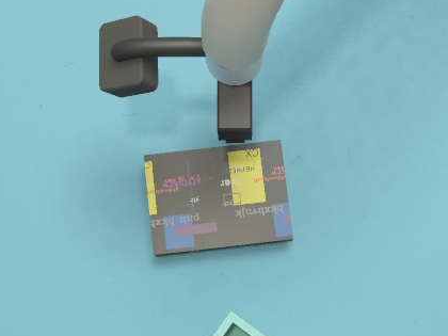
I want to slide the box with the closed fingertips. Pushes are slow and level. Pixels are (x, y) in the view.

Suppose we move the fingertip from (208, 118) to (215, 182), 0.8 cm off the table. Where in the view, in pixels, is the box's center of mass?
(218, 198)

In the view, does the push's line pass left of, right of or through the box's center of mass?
Through it

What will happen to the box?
It slides along with almost no turn.
